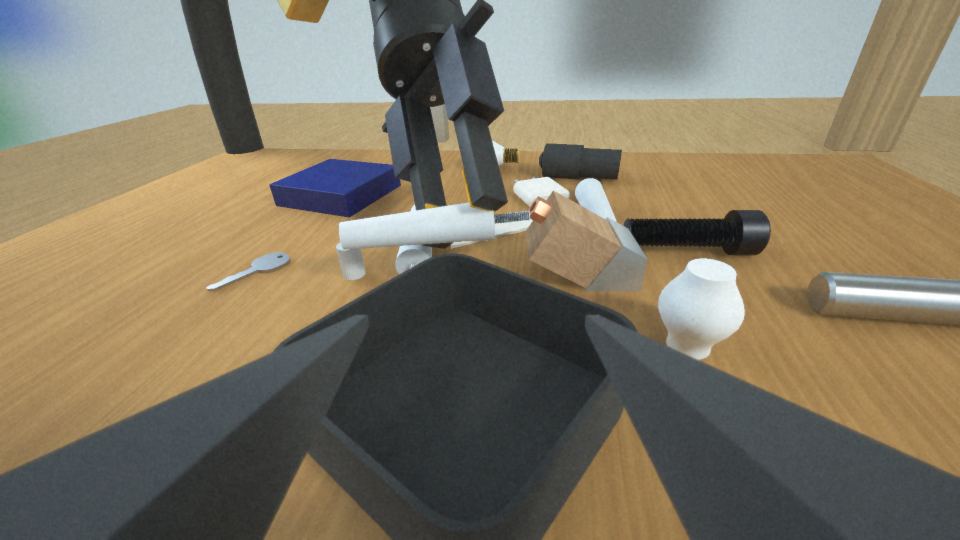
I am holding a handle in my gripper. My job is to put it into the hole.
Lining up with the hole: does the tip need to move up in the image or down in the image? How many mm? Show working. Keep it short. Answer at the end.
Tip at (528,215), hole at (533,206)
Gap along the axis ≈ 1.6 mm
Pushed straight in, it lands at (531,216)
Its miss has a component of 9.6 px down in the image
Scale that way ≈ 1.65 px/mm
Offset = 9.6 / 1.65 = 5.8 mm
Answer: Up, 5.8 mm
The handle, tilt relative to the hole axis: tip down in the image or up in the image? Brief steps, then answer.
Tip at (528,215)
50 mm back along its center line: (447,224)
If it were straight, that would be at (455,176)
The difference has a component of 46.5 px down in the image
At about 1.71 px/mm, that's 46.5 / 1.71 = 27.2 mm
Its rear end leans asin(27.2 / 50) = 33° that way, so its tip points up in the image
Answer: Up
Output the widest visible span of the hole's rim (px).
12 px
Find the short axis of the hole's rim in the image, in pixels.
3 px
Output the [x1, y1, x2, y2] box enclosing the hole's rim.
[529, 201, 536, 211]
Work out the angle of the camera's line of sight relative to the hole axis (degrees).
74°
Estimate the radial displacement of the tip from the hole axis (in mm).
9.2 mm
